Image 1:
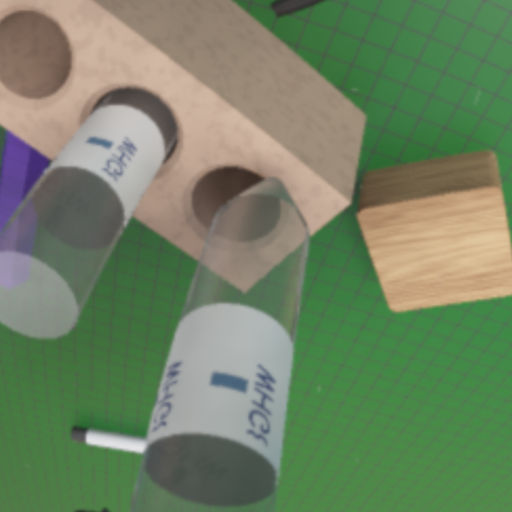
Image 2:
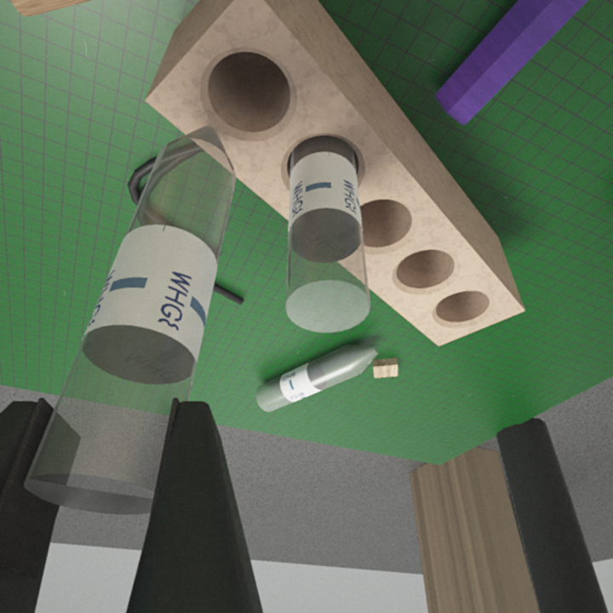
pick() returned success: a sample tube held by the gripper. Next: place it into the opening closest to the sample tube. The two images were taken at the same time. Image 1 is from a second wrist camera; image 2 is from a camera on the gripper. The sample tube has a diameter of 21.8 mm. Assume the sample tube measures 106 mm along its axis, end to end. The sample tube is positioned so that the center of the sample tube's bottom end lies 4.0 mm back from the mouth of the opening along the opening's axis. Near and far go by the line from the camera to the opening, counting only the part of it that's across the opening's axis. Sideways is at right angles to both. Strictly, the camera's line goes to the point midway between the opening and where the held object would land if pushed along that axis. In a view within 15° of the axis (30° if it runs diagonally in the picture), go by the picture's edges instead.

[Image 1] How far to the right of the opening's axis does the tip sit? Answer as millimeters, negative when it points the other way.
7

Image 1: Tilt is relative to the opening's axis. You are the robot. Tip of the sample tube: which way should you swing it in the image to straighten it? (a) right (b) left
a

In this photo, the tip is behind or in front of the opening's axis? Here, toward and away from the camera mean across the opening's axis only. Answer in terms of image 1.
In front

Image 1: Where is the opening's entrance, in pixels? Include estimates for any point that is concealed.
[233, 210]

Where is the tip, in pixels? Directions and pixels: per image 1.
[273, 186]

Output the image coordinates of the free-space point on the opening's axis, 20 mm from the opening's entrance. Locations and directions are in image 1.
[215, 259]

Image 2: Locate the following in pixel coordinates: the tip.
[208, 134]

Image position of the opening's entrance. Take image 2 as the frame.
[248, 98]

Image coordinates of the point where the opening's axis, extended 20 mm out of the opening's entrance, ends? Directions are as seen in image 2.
[243, 136]

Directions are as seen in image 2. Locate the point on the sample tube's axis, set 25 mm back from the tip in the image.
[192, 185]

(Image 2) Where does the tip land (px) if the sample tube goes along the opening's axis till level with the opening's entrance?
[210, 126]

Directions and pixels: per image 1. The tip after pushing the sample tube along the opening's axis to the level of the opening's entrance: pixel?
[276, 177]
